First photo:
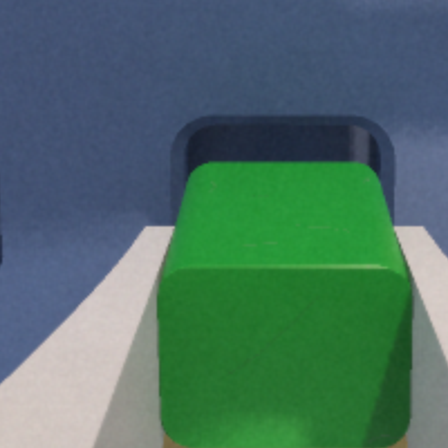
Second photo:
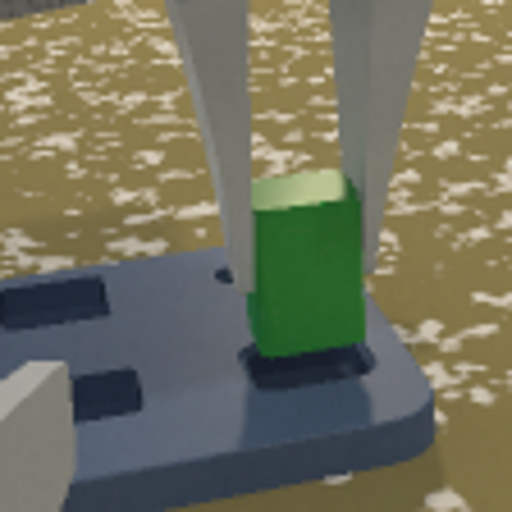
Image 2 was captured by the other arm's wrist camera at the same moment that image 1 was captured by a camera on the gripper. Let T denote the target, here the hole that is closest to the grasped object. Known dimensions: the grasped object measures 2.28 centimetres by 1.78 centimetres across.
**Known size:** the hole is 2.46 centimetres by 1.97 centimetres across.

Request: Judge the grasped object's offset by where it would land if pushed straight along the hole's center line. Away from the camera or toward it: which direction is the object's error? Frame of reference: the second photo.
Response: Toward the camera.
